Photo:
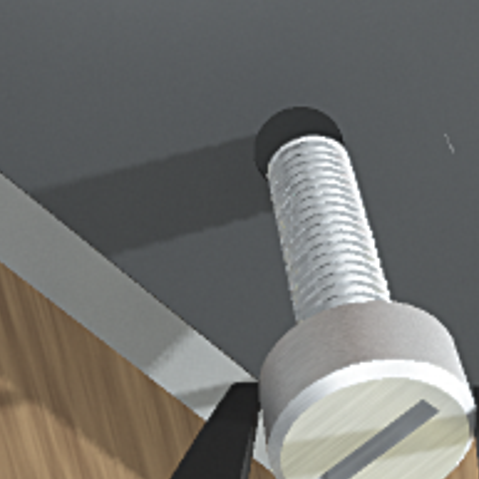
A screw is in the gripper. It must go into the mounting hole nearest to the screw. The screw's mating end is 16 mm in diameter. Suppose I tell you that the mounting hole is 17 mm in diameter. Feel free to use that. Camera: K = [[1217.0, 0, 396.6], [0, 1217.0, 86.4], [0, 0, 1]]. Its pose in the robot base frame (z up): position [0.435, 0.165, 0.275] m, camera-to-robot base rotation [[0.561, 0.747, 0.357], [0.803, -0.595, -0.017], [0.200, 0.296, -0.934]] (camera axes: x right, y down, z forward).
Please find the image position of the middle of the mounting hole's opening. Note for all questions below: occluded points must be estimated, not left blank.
[298, 149]
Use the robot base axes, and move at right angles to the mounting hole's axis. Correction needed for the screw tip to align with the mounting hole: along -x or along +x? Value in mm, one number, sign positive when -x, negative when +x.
3.5
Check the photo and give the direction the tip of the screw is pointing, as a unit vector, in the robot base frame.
[-0.21, 0.14, -0.97]
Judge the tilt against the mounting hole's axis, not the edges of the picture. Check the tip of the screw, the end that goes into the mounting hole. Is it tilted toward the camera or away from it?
Toward the camera
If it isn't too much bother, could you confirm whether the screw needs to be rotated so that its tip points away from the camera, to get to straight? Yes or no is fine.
Yes
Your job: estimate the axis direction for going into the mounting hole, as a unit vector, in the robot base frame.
[0.00, 0.00, -1.00]
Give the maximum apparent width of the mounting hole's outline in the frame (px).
90 px
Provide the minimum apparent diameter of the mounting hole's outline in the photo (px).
83 px
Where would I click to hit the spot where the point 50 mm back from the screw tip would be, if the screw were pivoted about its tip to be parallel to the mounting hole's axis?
[353, 288]
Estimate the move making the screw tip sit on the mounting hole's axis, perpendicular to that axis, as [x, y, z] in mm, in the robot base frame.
[-3.5, 0.5, 0.0]
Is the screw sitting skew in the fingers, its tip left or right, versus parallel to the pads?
Left
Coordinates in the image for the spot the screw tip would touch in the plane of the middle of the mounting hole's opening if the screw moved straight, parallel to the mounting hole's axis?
[307, 164]
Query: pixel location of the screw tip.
[308, 168]
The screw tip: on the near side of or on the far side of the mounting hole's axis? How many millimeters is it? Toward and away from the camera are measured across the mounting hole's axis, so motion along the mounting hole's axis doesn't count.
Far side, 3.5 mm
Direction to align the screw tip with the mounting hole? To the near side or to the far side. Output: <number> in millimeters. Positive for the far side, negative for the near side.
-3.5
